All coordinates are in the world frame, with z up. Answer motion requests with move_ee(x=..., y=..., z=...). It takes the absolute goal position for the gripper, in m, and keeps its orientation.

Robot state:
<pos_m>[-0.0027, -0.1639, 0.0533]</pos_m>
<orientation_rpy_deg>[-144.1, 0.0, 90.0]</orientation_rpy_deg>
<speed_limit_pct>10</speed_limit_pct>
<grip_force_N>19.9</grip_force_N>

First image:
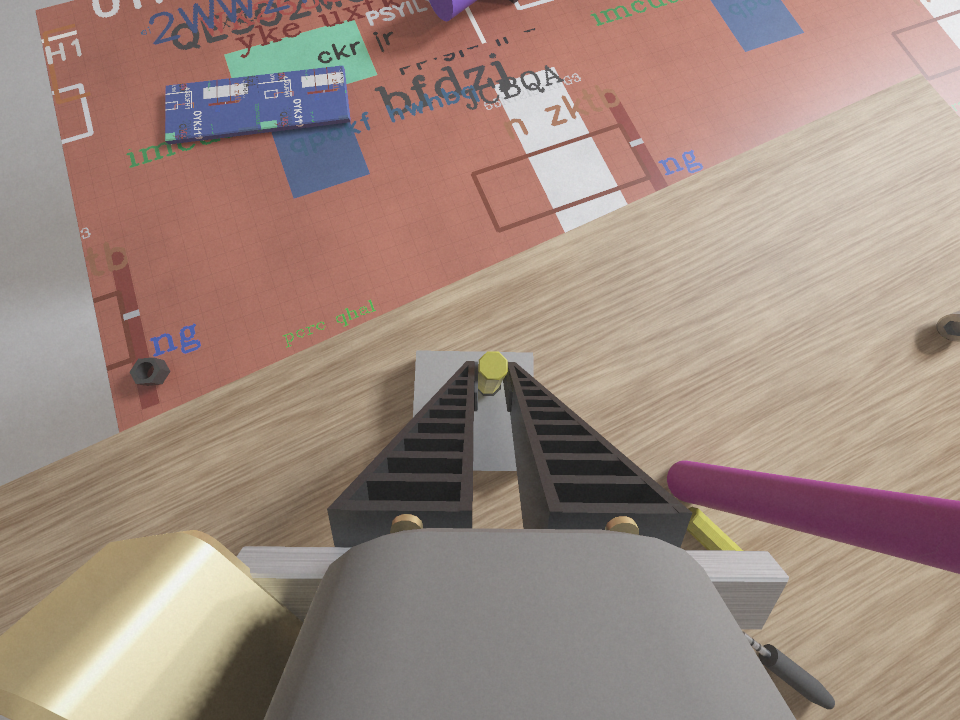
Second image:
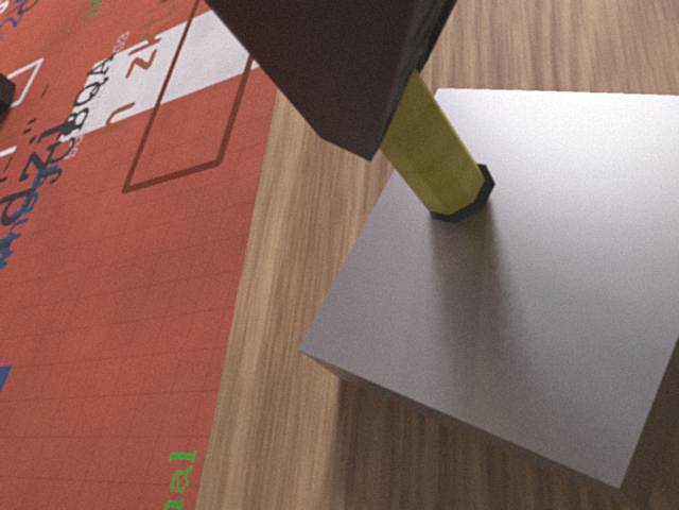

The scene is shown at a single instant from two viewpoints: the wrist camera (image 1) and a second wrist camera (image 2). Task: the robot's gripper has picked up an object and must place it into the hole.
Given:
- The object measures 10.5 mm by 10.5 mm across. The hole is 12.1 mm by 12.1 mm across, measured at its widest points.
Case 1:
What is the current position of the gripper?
[-0.0027, -0.1639, 0.0533]
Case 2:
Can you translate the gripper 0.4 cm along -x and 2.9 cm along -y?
move_ee(x=-0.0067, y=-0.1929, z=0.0533)
